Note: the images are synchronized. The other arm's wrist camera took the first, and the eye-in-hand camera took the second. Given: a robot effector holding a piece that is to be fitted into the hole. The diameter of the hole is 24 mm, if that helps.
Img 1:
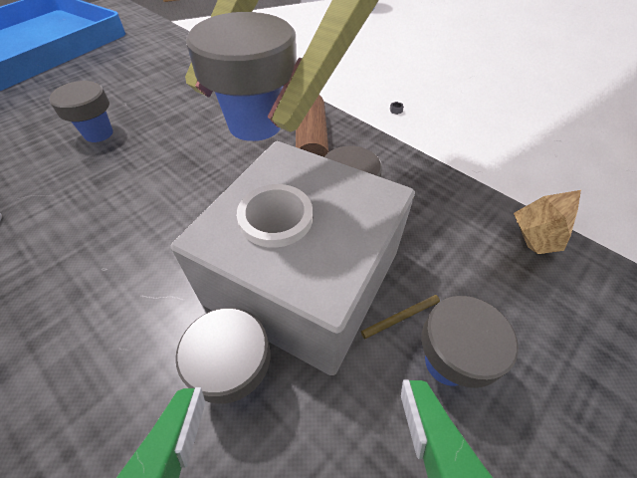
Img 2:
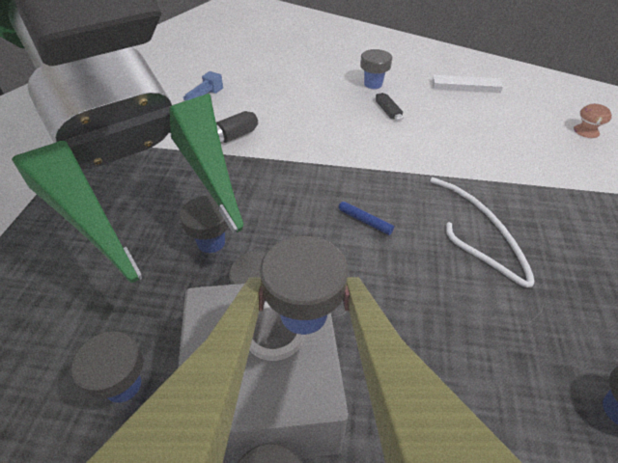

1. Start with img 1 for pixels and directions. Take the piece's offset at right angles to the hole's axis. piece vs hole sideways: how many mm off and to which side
3 mm, left
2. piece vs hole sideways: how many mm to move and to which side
3 mm, right
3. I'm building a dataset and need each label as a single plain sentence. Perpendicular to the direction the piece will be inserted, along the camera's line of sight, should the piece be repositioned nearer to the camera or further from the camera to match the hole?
It should be repositioned nearer to the camera.
